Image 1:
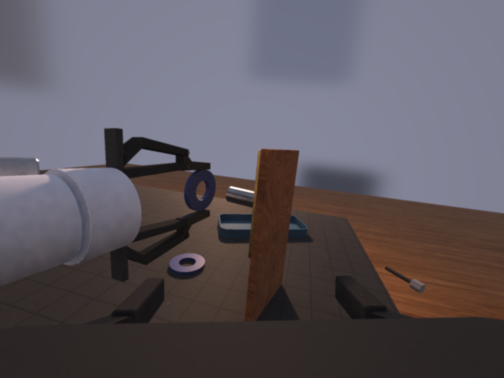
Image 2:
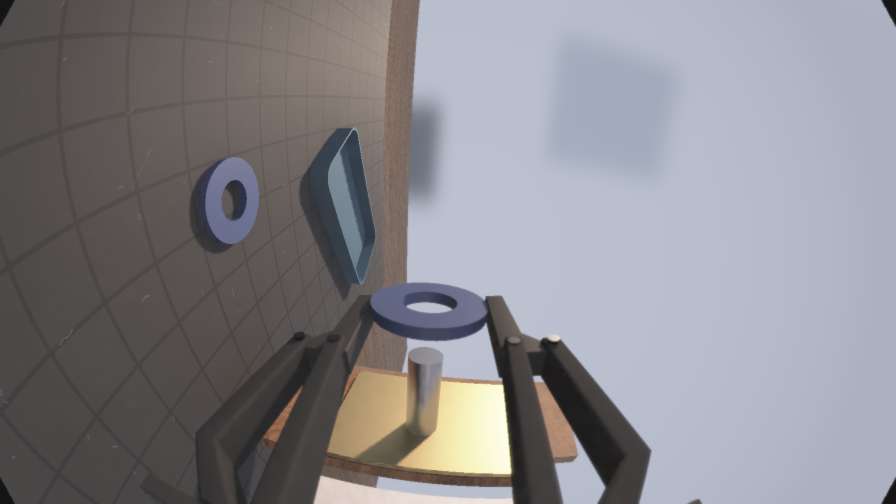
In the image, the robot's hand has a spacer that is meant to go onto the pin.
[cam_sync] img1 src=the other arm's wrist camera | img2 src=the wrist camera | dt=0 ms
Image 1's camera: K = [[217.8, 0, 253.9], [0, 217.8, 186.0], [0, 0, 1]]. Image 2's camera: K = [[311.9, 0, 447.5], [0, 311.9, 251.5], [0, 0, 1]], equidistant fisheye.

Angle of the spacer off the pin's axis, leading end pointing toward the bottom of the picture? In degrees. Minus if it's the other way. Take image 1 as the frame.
-0.7
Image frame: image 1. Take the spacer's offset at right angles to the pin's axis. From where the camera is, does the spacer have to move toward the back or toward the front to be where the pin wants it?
back
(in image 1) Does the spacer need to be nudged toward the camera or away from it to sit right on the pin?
Away from it
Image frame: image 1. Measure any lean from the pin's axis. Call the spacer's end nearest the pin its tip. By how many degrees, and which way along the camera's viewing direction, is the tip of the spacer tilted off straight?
1.8° away from the camera
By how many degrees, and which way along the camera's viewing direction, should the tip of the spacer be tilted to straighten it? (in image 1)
1.8° toward the camera
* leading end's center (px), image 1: (203, 190)
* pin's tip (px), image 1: (230, 194)
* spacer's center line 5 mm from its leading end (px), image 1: (200, 189)
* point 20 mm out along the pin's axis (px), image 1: (218, 191)
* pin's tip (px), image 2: (425, 355)
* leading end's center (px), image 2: (428, 313)
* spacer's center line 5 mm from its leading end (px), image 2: (429, 303)
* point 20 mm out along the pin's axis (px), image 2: (427, 323)
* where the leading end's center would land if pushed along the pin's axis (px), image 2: (424, 370)
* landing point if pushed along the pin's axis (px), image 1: (223, 195)
